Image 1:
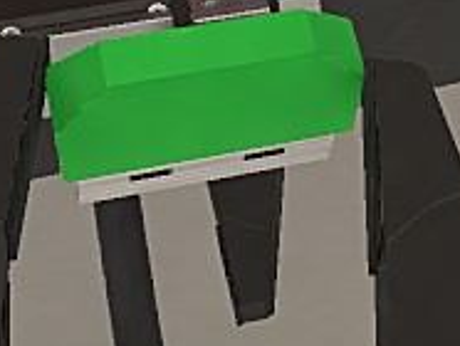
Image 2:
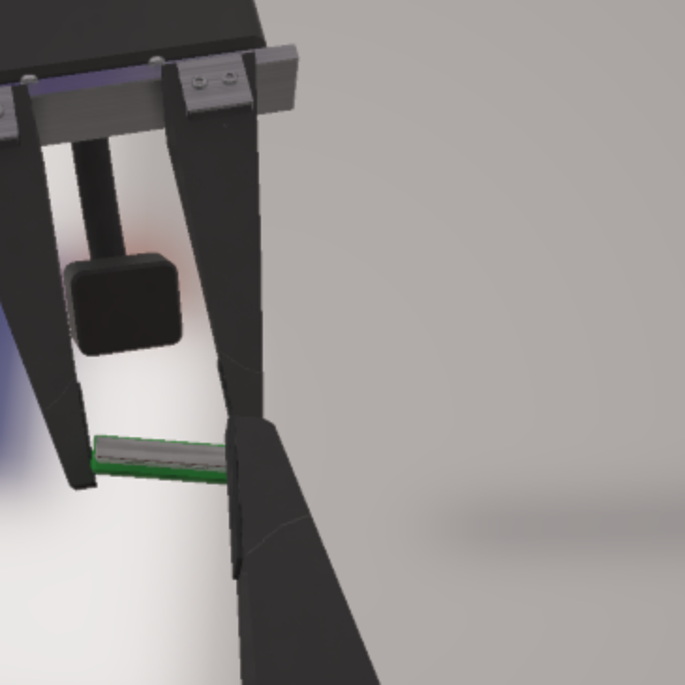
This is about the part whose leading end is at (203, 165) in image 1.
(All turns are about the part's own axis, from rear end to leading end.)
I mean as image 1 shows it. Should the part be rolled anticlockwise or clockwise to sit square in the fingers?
Clockwise
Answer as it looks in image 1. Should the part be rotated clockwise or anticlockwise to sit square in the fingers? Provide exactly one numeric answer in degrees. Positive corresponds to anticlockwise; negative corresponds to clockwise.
-15
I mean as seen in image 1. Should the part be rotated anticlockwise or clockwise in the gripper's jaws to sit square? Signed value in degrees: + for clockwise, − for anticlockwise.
15
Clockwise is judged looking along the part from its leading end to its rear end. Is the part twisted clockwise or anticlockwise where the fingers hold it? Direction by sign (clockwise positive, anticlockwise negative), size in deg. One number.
15
